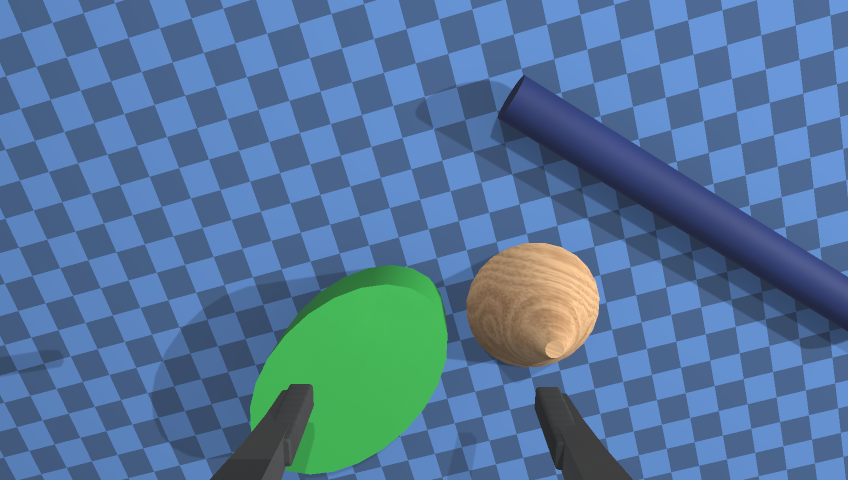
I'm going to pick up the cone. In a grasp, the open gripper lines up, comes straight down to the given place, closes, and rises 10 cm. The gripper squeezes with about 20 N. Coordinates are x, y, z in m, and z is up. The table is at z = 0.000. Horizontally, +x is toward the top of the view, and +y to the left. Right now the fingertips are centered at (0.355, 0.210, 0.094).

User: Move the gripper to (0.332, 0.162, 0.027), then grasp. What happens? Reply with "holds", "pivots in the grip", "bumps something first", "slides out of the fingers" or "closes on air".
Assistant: slides out of the fingers

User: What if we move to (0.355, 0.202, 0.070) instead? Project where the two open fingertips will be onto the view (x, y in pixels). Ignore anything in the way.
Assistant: (352, 357) and (545, 359)

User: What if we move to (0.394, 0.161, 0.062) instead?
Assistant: (484, 228) and (679, 230)

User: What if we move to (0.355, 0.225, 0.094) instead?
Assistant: (258, 395) and (479, 397)

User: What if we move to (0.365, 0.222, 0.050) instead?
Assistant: (303, 304) and (477, 306)
